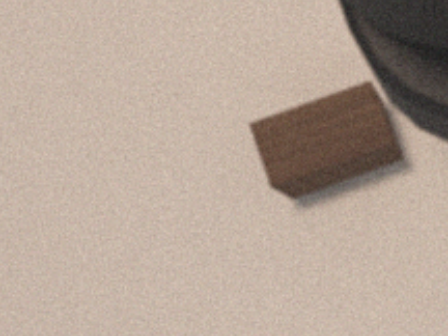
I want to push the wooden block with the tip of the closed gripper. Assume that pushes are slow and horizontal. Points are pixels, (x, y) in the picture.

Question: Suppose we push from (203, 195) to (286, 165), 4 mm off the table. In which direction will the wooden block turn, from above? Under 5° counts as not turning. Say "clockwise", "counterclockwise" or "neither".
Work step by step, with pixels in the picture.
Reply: In the picture, it goes mostly right.
The center of mass is at (329, 142). Projected to the push's height, it's at (335, 147).
The push's line passes through the center of mass.
Pushing right, through the center of mass, slides it with almost no turn.
Answer: neither
